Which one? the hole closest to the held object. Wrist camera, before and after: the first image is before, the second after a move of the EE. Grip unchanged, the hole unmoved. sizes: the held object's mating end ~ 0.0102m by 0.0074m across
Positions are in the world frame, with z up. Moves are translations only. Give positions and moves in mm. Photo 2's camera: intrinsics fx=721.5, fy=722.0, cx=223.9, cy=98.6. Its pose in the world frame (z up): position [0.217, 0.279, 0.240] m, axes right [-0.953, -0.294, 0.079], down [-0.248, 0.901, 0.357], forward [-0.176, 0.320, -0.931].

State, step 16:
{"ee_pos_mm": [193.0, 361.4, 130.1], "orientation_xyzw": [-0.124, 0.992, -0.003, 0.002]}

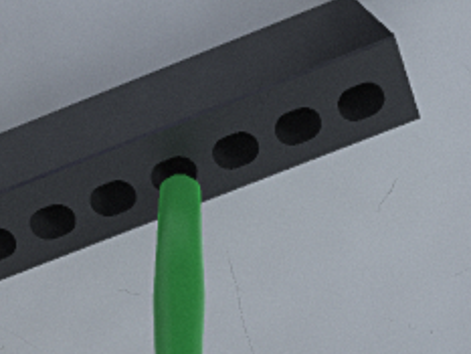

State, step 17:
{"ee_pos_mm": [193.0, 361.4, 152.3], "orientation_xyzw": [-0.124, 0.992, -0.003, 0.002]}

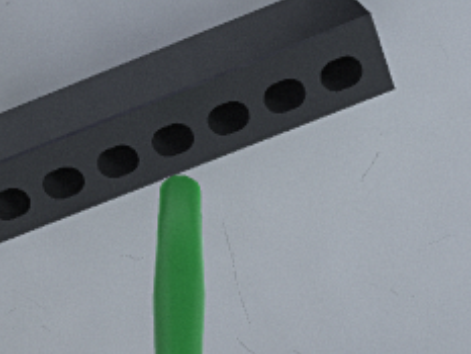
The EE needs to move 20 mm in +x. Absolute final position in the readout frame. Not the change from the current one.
[213.0, 361.4, 152.3]

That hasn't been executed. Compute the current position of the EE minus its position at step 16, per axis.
[0.0, 0.0, 22.2]
